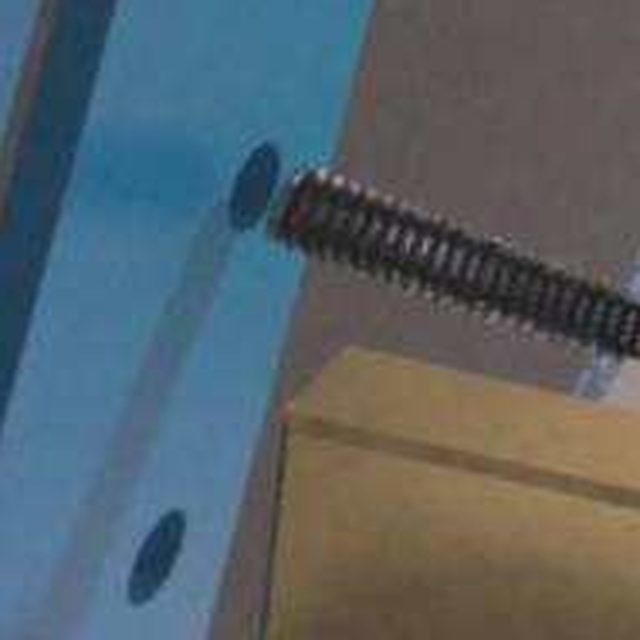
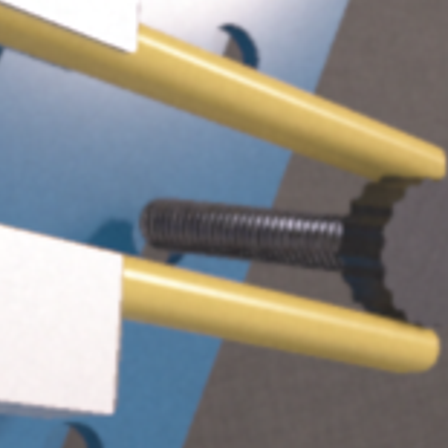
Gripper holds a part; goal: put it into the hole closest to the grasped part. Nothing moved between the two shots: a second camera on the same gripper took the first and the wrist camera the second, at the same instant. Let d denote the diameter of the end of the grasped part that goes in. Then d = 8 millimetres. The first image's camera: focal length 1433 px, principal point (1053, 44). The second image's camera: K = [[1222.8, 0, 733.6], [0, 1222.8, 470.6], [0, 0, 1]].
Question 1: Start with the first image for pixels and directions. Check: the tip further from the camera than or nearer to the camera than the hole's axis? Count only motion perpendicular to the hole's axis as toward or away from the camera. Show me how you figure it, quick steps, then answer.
The first image: tip at (286, 201), hole at (255, 187)
The second image: tip at (161, 224), hole at (160, 238)
Let g be the gap along the axis, d the offset away from the first image's camera, and s the offset downward in the first image
s ≈ 0.6 mm
In the first image it looks 2.8 mm out along the axis: 0.92 g + 0.4 d = 2.8
In the second image it looks -2.1 mm across the axis (down is positive): 0.8 d + 0.6 s = -2.1
Solving: g = 4.4 mm, d = -3.1 mm
=> nearer
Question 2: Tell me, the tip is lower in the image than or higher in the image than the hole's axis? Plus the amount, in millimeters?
0.6 mm lower
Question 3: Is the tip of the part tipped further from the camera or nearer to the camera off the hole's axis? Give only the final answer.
nearer
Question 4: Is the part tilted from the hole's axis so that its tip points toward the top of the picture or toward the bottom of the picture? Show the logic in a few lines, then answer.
Tip at (286, 201)
30 mm back along its center line: (596, 318)
If it were straight, that would be at (605, 276)
The difference has a component of 43.4 px toward the bottom of the picture
At about 10.84 px/mm, that's 43.4 / 10.84 = 4.0 mm
Its tail end leans asin(4.0 / 30) = 8° that way, so its tip points toward the top of the picture
=> up
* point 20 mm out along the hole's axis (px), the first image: (465, 236)
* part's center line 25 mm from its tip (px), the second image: (278, 236)
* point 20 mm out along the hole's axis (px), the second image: (247, 222)
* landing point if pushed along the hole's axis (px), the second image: (143, 227)
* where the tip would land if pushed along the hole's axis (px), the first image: (239, 190)
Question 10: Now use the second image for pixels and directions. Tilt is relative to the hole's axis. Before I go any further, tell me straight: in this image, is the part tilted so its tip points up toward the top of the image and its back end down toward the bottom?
Yes
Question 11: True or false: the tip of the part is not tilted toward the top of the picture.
False
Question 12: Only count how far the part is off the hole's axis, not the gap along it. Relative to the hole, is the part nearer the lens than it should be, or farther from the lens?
Nearer
